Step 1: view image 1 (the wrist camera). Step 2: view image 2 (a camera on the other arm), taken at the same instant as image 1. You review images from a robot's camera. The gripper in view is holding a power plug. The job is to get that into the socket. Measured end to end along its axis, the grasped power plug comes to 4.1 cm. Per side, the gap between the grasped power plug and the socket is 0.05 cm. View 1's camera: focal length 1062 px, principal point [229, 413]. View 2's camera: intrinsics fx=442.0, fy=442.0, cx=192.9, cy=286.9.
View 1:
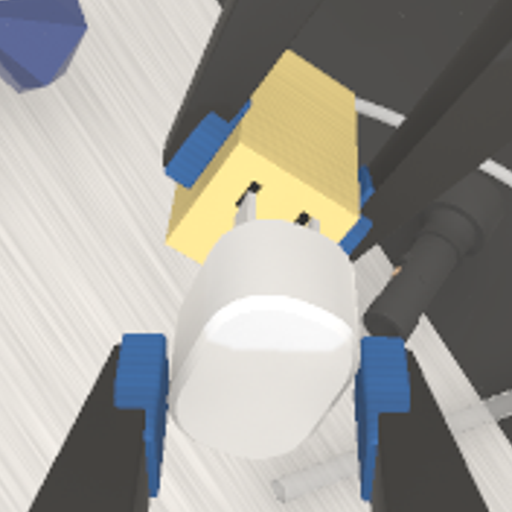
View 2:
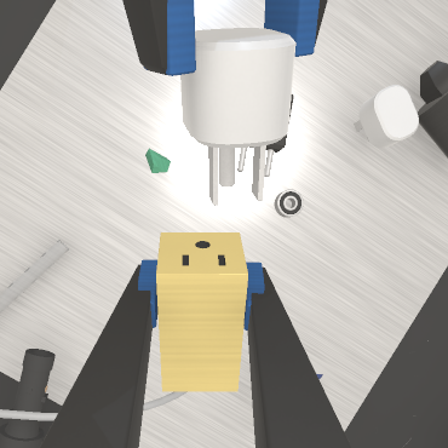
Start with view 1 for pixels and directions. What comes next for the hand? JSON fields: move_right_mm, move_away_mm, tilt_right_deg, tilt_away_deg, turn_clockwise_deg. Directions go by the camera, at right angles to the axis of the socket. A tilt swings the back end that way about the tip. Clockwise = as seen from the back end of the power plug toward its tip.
{"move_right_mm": -1.1, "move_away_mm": 16.6, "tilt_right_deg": -2, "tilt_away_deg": -1, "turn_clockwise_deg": 9}
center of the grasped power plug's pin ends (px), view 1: [264, 239]
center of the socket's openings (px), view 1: [259, 227]
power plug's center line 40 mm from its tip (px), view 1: [261, 385]
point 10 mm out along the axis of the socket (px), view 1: [257, 254]
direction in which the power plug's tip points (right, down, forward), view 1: [0.03, -0.69, 0.72]
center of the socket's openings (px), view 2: [203, 252]
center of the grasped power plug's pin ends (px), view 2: [231, 192]
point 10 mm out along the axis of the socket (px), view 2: [203, 227]
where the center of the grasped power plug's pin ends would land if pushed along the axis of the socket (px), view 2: [226, 275]
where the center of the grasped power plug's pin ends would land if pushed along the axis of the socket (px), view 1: [270, 159]
